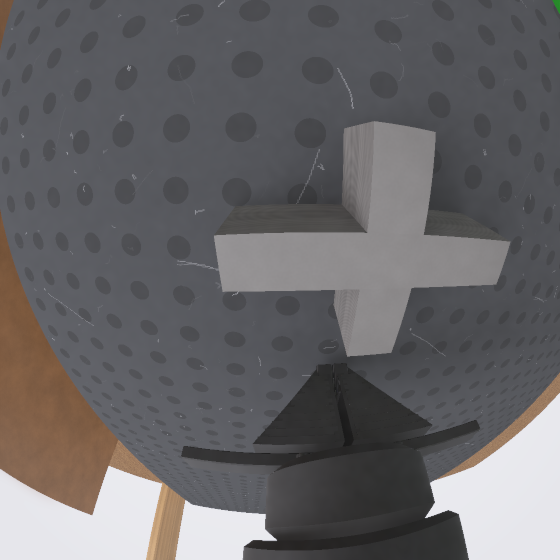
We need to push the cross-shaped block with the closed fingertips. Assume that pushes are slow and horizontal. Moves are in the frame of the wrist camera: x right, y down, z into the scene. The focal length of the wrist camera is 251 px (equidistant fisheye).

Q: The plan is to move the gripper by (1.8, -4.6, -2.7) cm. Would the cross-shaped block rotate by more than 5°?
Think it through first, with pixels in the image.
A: The push goes from (330, 372) to (388, 286).
In the image, it goes mostly up.
The center of mass is at (374, 241). Projected to the push's height, it's at (366, 232).
The push's line passes right of the center of mass.
Pushing up, right of the center of mass, turns it counterclockwise.
Answer: Yes

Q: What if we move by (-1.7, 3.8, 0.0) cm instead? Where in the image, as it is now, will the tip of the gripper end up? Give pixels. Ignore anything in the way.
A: (296, 432)

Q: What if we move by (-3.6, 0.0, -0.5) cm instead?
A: (261, 376)

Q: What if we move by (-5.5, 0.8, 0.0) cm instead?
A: (226, 385)
